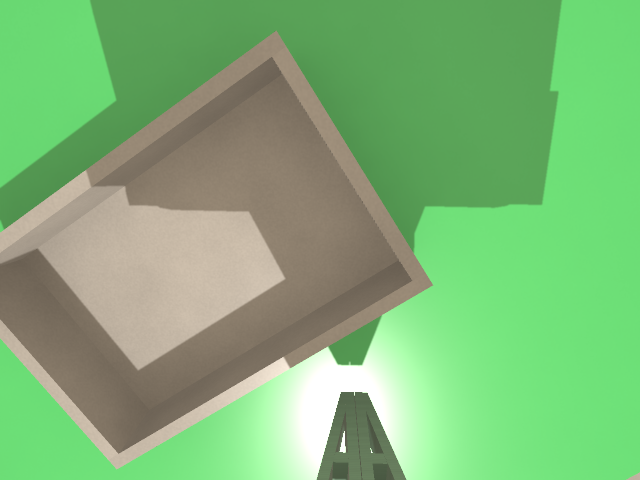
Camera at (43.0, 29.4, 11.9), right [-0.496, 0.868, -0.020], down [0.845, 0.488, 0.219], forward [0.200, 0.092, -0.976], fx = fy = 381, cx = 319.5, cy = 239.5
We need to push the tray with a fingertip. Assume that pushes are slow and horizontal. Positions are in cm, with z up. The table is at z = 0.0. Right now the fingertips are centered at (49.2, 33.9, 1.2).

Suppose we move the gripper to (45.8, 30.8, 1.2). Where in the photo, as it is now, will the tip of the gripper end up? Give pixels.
(320, 265)

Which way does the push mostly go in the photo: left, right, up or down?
up

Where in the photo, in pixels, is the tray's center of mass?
(204, 263)

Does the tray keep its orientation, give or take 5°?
No.

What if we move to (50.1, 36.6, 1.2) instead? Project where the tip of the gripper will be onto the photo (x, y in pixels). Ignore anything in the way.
(411, 460)
